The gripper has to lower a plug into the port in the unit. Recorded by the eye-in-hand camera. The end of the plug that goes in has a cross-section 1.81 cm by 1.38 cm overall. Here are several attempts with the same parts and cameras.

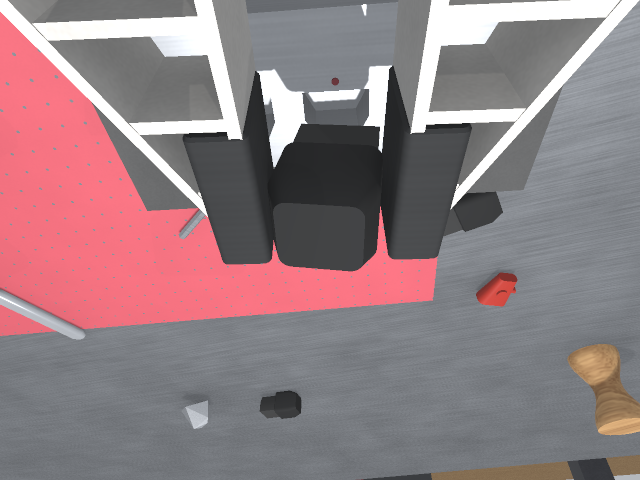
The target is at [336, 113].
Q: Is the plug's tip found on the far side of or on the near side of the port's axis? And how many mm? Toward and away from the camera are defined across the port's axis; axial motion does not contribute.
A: near side, 4 mm
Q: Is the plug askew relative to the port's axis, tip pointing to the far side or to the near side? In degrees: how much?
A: far side, 10°
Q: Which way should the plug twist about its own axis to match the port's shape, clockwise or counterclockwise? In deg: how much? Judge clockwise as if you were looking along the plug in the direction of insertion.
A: counterclockwise, 2°

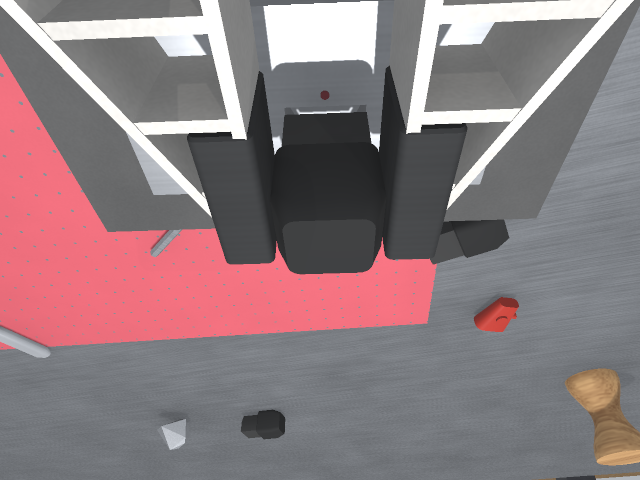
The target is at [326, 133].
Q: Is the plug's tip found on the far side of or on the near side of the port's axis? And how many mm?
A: 0 mm
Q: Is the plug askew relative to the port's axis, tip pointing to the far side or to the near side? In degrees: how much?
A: 0°
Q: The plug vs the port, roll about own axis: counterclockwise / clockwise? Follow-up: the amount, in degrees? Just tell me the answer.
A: 0°

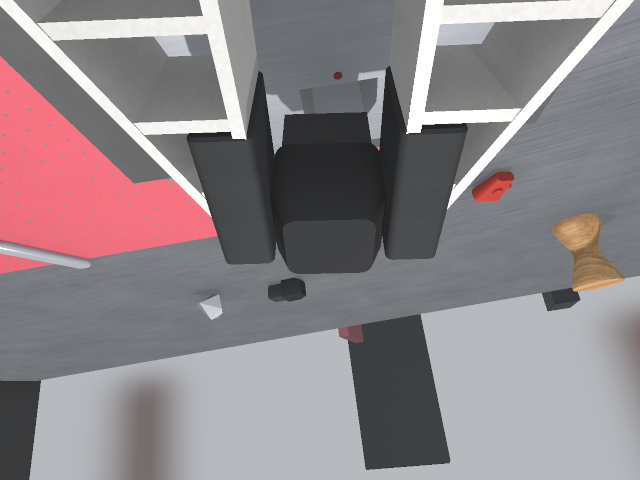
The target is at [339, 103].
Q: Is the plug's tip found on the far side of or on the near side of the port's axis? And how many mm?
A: near side, 3 mm
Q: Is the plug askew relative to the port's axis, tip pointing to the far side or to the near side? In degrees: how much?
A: far side, 21°
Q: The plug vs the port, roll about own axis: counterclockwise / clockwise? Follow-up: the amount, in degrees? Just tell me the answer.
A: clockwise, 5°

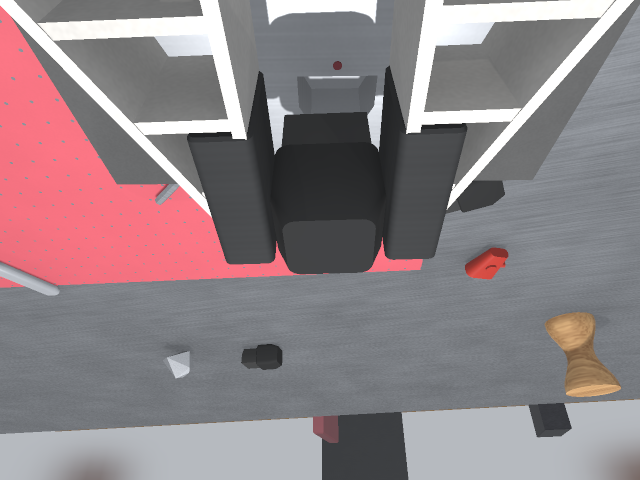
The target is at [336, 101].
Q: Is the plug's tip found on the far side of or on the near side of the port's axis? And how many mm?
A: far side, 2 mm
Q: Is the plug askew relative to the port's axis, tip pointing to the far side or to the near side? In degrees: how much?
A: far side, 9°
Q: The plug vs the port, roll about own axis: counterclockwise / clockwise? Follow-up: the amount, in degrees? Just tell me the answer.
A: counterclockwise, 1°

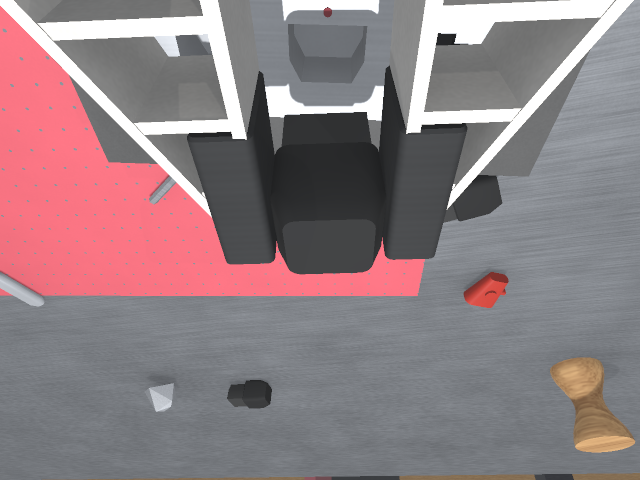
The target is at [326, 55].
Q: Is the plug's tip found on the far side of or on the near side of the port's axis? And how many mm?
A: far side, 11 mm
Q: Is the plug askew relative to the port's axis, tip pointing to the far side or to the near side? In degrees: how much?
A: 0°
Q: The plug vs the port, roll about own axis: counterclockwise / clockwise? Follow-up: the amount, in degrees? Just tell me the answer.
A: counterclockwise, 3°

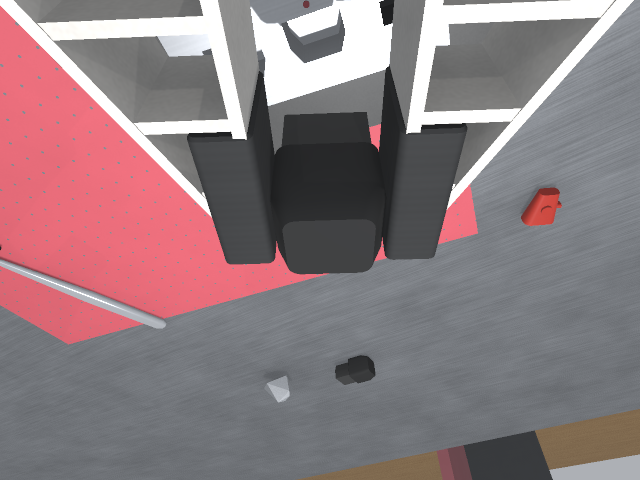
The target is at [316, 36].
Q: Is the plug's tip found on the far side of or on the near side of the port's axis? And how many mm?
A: far side, 2 mm
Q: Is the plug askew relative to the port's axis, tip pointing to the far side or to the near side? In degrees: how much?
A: 0°
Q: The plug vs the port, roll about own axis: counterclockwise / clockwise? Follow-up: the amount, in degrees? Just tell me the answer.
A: clockwise, 15°
